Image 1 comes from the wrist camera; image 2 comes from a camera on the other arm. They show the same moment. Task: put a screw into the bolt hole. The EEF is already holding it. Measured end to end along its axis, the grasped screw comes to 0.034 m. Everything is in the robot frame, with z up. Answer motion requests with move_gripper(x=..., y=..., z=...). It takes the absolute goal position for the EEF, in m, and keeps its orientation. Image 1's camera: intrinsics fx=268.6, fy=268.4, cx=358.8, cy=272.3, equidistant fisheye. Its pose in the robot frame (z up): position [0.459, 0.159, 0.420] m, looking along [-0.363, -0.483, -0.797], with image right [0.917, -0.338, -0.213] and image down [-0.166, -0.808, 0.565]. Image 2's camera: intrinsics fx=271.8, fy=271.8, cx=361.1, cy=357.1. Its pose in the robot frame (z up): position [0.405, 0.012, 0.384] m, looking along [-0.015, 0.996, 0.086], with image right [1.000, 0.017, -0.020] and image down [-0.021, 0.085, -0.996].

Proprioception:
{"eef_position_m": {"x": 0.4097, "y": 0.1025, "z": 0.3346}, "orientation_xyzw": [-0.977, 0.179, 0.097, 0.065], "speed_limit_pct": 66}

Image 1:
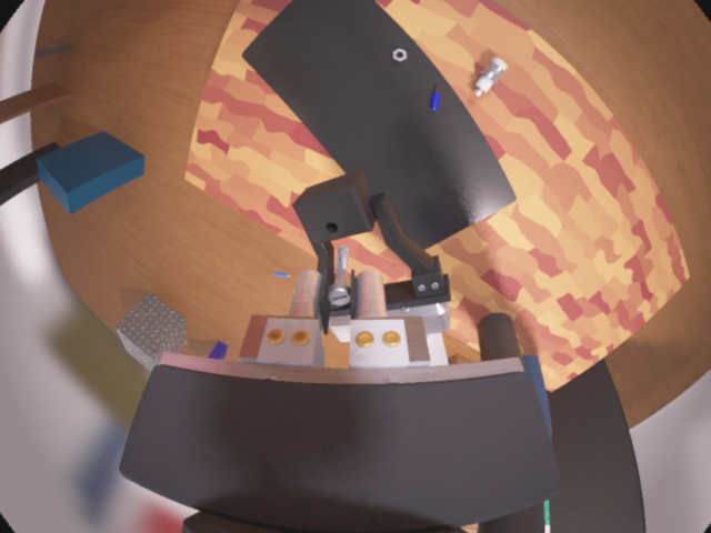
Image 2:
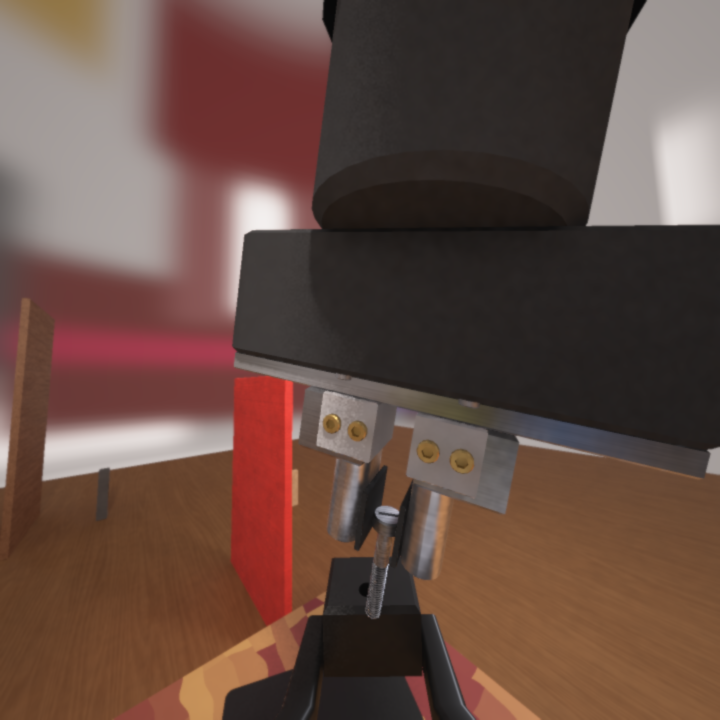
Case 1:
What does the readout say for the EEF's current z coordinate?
0.3346

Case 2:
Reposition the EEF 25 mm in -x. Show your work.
Now at {"x": 0.4097, "y": 0.1025, "z": 0.3346}
Move by {"x": -0.0250, "y": 0.0000, "z": 0.0000}
x: 0.4097 - 0.0250 = 0.3847
y: 0.1025 + 0.0000 = 0.1025
z: 0.3346 + 0.0000 = 0.3346
=> move_gripper(x=0.3847, y=0.1025, z=0.3346)
